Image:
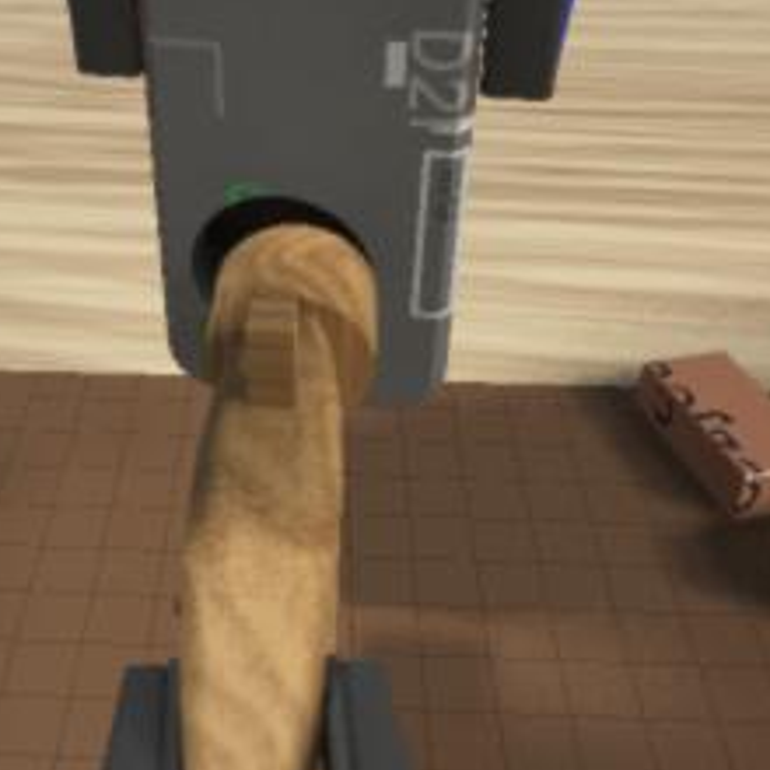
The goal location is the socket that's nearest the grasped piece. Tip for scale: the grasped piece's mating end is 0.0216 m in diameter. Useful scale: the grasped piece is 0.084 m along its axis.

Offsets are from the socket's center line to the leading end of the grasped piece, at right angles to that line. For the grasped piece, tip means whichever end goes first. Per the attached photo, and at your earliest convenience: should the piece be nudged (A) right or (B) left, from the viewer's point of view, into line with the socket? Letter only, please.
B
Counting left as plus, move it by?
3 mm
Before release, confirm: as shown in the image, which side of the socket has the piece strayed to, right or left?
Right
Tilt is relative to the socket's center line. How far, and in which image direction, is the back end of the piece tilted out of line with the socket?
6° to the right
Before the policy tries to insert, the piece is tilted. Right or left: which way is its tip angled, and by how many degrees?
Left, 6 degrees
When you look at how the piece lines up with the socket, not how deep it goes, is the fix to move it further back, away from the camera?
Yes
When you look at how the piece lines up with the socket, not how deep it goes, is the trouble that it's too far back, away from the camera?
No
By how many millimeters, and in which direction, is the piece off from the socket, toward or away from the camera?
4 mm toward the camera
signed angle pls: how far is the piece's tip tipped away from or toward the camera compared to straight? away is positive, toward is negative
+2°
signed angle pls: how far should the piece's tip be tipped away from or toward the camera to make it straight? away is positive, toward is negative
-2°
